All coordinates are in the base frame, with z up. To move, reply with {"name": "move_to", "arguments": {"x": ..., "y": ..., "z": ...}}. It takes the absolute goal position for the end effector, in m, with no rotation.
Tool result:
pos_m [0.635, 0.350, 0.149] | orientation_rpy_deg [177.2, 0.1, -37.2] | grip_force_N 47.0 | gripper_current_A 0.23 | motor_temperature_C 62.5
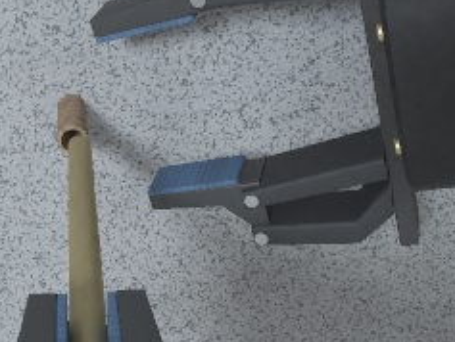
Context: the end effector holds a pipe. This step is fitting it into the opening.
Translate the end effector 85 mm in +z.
{"name": "move_to", "arguments": {"x": 0.635, "y": 0.350, "z": 0.234}}
